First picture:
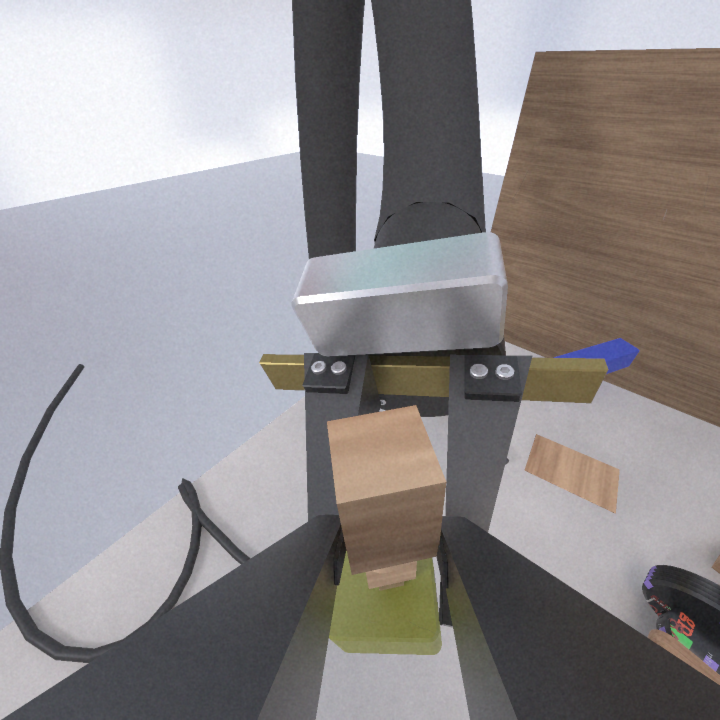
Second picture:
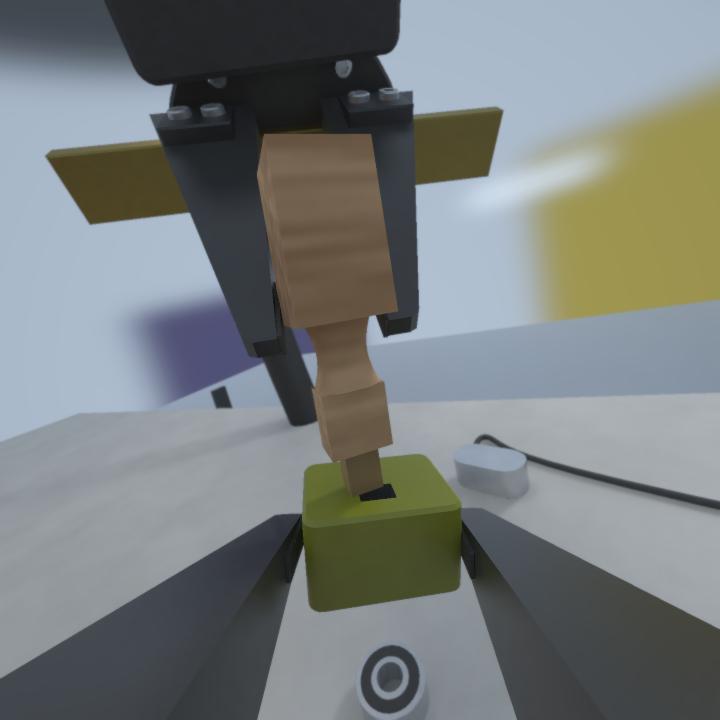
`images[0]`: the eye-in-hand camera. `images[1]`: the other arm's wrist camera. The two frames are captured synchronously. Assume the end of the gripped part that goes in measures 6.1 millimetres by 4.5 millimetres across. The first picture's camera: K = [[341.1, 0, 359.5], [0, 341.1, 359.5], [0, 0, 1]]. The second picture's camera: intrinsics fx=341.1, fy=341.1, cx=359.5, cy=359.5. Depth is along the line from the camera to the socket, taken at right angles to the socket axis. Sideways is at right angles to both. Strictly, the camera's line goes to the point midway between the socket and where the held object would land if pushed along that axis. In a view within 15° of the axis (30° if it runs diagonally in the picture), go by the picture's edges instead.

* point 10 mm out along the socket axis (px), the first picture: [375, 557]
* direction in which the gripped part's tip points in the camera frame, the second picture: [0.15, 0.97, 0.20]
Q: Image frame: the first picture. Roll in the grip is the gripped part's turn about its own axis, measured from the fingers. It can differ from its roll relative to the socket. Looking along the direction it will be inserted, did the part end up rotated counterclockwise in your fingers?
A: Yes
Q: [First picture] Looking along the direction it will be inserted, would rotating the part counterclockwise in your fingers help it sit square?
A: No
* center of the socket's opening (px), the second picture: [376, 492]
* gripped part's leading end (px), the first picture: [389, 578]
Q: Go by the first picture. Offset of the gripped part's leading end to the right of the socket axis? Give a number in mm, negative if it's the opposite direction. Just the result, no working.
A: 1.2
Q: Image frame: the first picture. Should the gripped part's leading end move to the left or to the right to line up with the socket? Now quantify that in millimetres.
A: 1.2 mm left
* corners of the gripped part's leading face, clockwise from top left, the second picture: [344, 485], [374, 475], [383, 486], [352, 498]
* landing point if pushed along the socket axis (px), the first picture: [389, 579]
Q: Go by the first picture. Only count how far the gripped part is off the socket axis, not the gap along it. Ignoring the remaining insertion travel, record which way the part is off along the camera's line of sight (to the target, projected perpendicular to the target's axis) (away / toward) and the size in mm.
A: Toward, 2.3 mm
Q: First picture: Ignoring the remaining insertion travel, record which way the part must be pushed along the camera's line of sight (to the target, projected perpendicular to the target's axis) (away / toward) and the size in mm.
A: Away, 2.3 mm
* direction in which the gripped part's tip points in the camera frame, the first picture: [0.08, 0.76, 0.65]
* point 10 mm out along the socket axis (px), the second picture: [374, 439]
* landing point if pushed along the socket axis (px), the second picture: [363, 488]
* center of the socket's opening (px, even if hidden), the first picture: [381, 571]
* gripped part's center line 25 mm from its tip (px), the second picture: [341, 353]
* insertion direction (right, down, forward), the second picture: [0.04, 0.98, 0.17]
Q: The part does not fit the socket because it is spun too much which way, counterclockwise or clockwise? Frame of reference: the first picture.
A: counterclockwise
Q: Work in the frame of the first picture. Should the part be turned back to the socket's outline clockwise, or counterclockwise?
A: clockwise
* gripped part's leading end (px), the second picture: [363, 486]
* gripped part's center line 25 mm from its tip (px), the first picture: [386, 536]
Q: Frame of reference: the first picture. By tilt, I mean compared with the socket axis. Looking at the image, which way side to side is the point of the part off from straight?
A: Left
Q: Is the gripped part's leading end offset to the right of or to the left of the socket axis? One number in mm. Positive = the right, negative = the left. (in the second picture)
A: -2.3
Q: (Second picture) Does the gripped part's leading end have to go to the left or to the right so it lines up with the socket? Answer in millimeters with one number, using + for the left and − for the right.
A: -2.3
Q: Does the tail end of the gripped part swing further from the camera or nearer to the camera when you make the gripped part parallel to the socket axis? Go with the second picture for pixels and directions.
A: further
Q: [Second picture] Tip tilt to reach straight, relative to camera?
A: 2° toward the camera.
